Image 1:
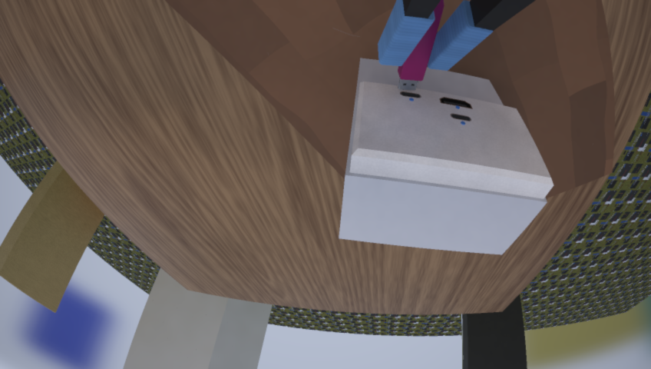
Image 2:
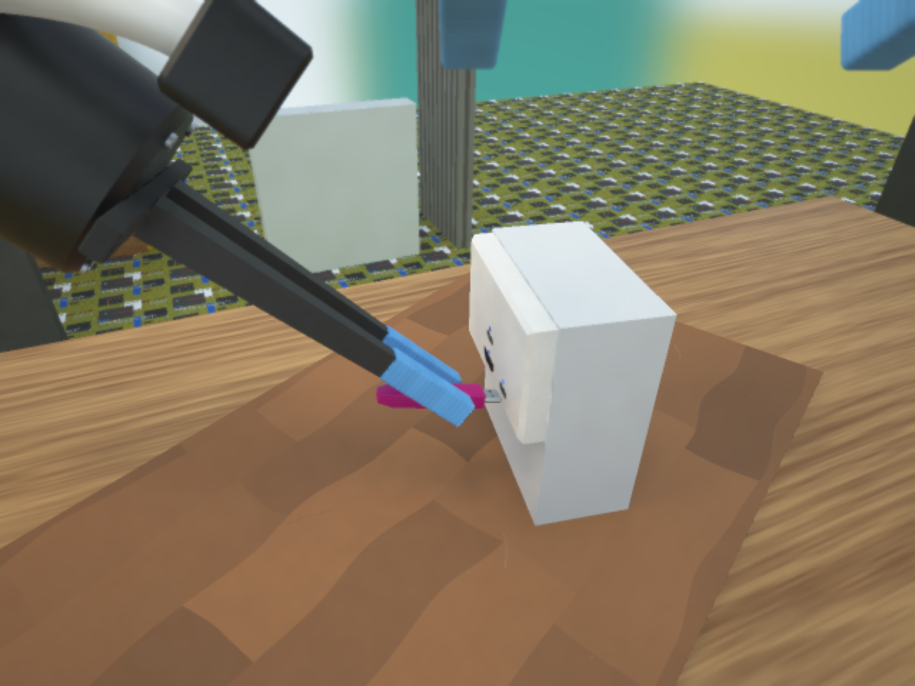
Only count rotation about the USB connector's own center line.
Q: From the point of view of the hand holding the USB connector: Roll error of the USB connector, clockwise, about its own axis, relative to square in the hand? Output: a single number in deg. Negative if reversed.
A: 0
